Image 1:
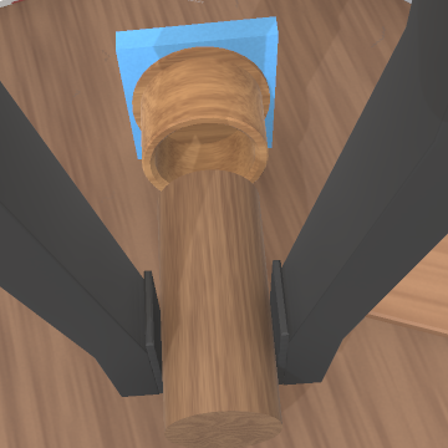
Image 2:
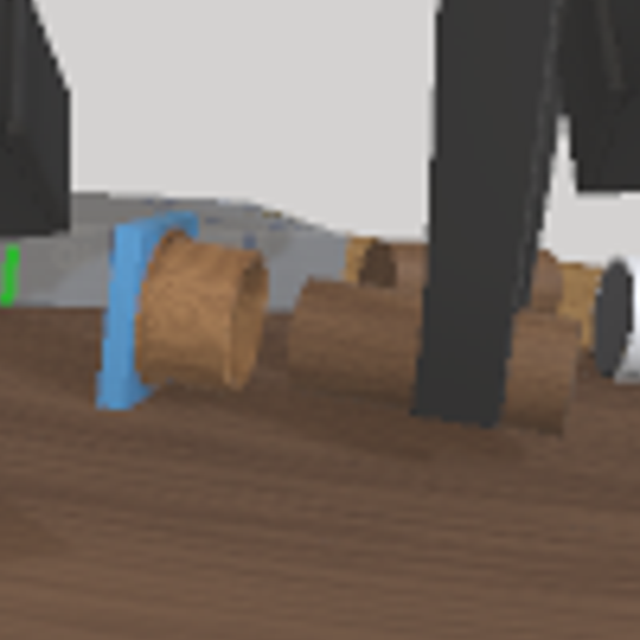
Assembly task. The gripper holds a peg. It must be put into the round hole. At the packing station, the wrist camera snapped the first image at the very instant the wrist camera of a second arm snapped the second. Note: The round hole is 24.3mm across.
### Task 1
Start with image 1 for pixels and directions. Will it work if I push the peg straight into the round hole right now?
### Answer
Yes. It's lined up and straight, so guide it straight in.
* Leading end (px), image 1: (208, 204)
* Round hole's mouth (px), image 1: (205, 163)
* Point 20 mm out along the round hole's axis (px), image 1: (210, 232)
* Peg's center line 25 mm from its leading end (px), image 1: (214, 297)
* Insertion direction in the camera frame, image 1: [-0.05, -0.92, 0.39]
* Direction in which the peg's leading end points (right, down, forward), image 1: [-0.04, -0.92, 0.39]
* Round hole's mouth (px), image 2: (247, 323)
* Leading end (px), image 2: (302, 333)
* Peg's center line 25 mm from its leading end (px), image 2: (421, 353)
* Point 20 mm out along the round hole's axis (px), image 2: (340, 339)
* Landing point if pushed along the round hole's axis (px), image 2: (247, 323)
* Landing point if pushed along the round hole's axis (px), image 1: (205, 163)
